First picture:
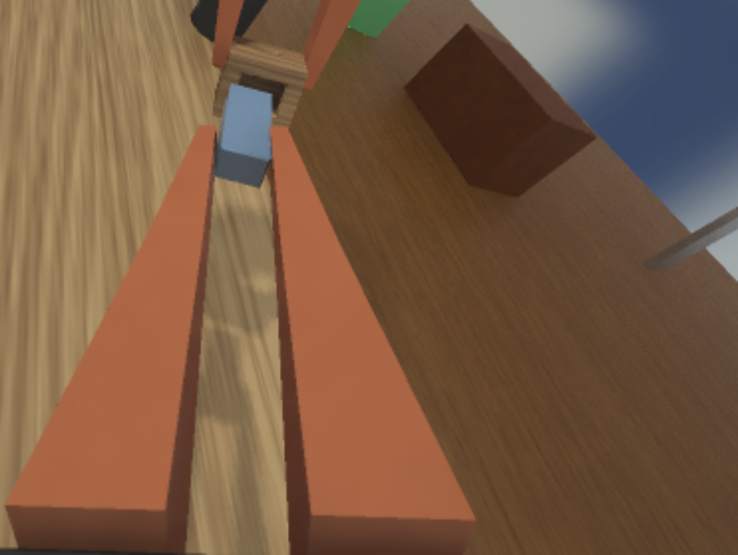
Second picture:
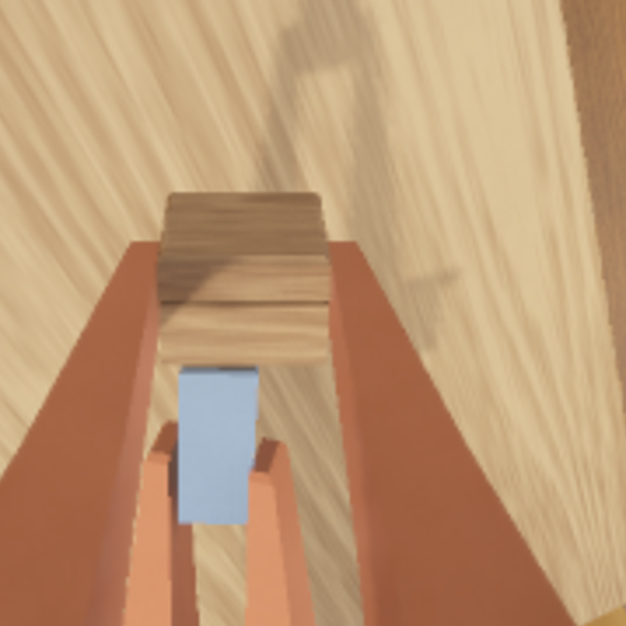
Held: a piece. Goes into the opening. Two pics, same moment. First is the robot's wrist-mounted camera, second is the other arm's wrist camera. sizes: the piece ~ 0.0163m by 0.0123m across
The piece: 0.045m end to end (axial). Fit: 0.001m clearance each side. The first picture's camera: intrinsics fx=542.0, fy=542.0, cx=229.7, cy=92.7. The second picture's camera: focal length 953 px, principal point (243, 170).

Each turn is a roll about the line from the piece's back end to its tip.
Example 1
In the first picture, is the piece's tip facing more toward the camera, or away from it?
Away

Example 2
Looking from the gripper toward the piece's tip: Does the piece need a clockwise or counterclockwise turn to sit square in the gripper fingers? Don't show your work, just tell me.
Counterclockwise

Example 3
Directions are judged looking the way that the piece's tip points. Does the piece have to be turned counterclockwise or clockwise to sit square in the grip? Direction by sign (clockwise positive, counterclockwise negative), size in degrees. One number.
-15

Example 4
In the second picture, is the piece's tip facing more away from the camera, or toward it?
Toward
